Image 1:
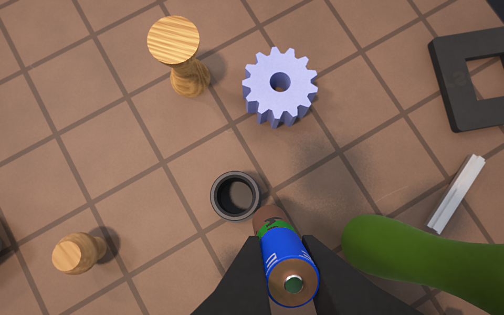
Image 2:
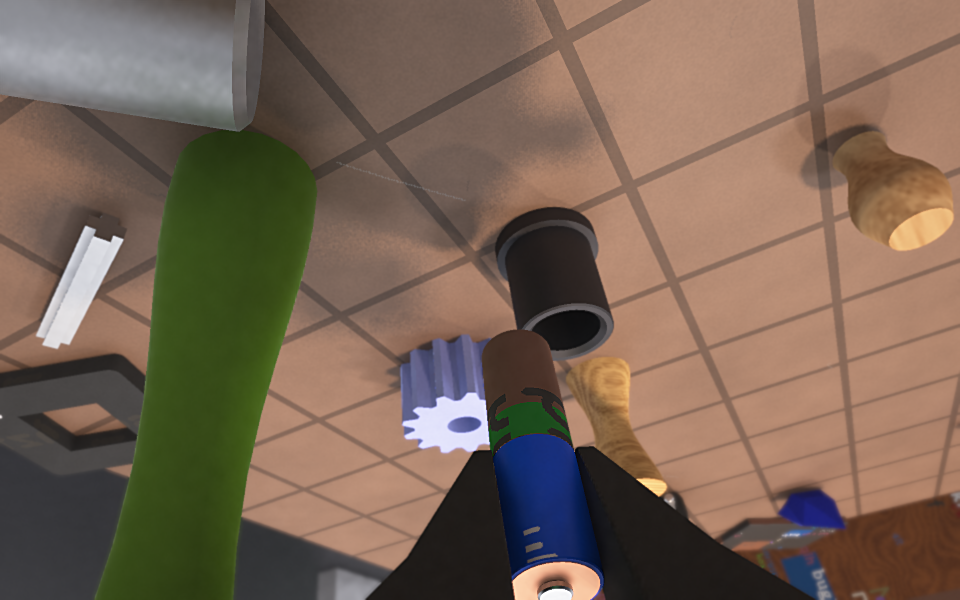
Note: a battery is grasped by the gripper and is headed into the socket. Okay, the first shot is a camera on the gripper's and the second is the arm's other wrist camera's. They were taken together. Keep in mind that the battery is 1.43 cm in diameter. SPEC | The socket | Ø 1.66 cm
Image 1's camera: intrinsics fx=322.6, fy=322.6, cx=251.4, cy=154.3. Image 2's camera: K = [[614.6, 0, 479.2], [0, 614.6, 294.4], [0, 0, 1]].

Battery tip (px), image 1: [269, 221]
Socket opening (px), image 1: [234, 195]
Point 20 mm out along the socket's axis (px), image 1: [232, 193]
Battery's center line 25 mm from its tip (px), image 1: [278, 245]
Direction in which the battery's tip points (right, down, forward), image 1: [-0.07, -0.11, 0.99]
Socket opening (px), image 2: [566, 334]
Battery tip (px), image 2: [515, 355]
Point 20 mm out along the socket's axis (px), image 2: [585, 410]
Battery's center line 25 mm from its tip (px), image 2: [531, 449]
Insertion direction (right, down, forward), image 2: [-0.11, -0.77, 0.63]
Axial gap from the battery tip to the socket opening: 12.0 mm
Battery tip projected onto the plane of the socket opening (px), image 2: [507, 309]
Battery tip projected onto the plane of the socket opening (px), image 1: [267, 220]

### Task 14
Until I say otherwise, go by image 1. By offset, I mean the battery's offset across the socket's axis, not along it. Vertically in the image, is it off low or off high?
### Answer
Low

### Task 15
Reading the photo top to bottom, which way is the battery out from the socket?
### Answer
Toward the bottom

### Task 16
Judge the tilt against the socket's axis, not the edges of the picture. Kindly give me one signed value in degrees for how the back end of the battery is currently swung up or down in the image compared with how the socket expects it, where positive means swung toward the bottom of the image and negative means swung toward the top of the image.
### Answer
+16°

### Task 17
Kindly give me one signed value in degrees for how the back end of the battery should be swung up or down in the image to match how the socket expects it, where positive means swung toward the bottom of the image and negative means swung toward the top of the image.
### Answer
-16°

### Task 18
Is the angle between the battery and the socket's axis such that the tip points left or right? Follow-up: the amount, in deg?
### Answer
Left, 3°
